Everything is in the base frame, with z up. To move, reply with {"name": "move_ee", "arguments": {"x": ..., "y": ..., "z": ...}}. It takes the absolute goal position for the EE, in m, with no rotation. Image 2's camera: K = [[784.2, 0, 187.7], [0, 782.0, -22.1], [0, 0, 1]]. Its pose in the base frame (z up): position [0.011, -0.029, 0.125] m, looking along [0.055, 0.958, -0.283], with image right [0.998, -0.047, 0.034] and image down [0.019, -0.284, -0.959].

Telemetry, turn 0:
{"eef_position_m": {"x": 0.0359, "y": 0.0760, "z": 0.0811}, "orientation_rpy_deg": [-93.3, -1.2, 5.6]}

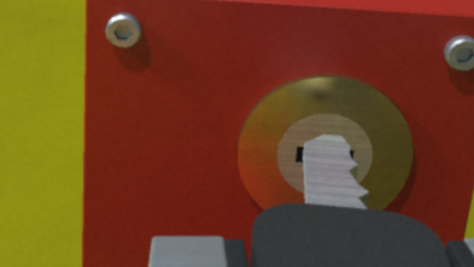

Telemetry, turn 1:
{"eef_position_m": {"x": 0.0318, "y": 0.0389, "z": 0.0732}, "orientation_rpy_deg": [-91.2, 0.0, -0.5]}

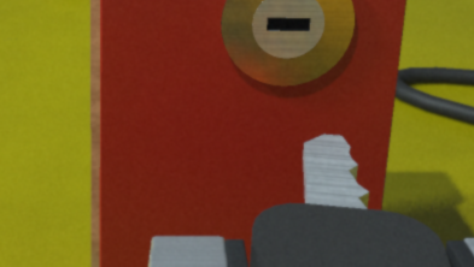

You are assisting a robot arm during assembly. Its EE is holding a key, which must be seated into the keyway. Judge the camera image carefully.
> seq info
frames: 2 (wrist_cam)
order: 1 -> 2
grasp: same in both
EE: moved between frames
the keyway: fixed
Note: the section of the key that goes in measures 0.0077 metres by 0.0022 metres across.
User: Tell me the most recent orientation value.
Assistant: [-91.2, 0.0, -0.5]

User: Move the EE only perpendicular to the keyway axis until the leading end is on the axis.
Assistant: {"name": "move_ee", "arguments": {"x": 0.0344, "y": 0.0390, "z": 0.0738}}
